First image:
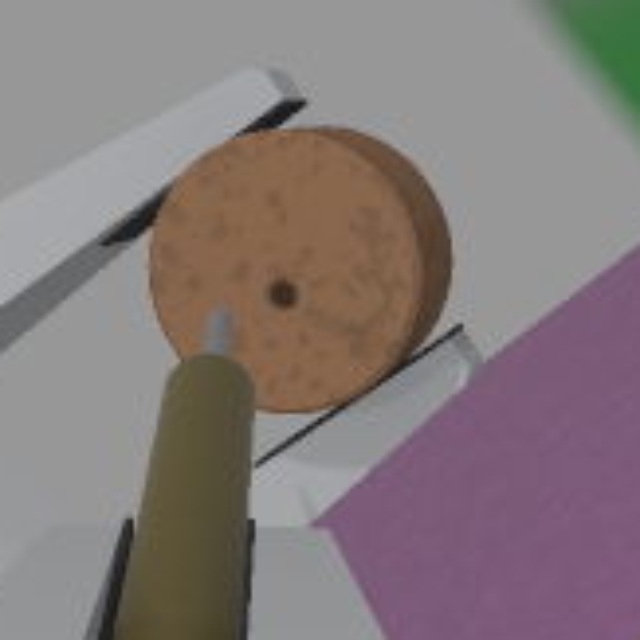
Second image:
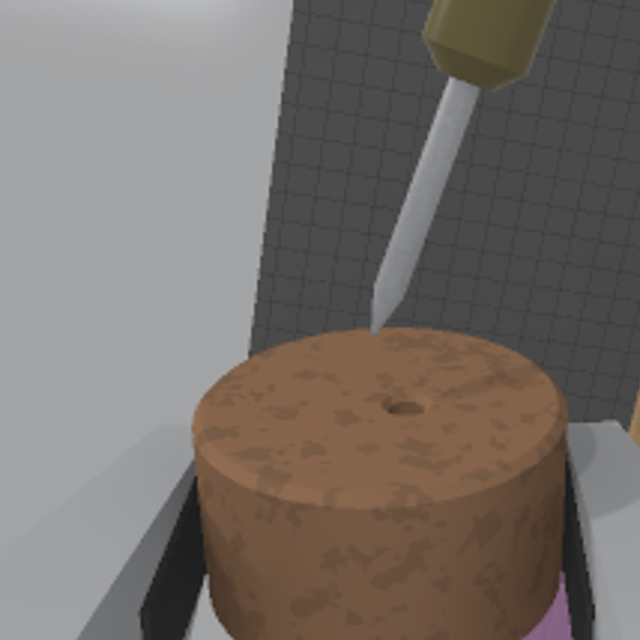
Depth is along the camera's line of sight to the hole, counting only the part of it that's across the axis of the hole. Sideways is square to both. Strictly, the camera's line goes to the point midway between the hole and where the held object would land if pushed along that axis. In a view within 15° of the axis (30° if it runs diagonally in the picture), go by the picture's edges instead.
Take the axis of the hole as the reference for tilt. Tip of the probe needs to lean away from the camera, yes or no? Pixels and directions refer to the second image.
Yes
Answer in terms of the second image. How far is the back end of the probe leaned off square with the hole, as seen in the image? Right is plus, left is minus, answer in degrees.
20.7°
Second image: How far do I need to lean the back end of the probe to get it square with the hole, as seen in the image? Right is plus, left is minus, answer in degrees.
-20.7°
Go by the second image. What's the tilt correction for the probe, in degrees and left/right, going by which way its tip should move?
20.7° right
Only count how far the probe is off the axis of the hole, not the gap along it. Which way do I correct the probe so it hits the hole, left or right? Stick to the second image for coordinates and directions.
right
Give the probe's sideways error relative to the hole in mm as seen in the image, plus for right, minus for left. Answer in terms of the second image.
-3 mm
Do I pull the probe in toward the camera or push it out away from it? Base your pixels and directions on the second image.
Push it out away from the camera, 3 mm.
